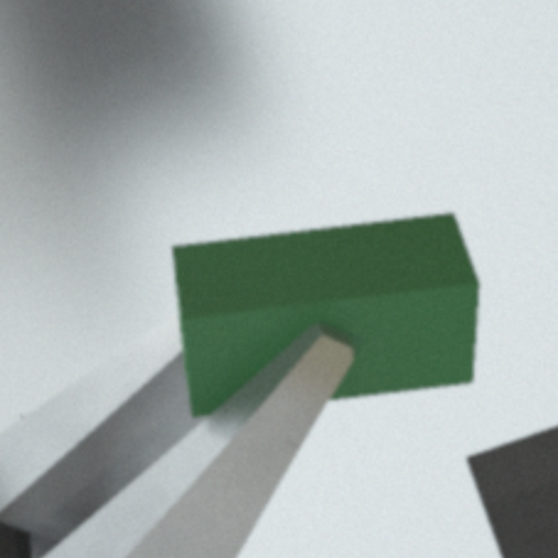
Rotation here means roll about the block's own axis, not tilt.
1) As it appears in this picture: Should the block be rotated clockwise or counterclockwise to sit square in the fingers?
counterclockwise

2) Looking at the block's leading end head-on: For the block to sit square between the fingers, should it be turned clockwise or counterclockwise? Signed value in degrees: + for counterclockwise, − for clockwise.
2.2
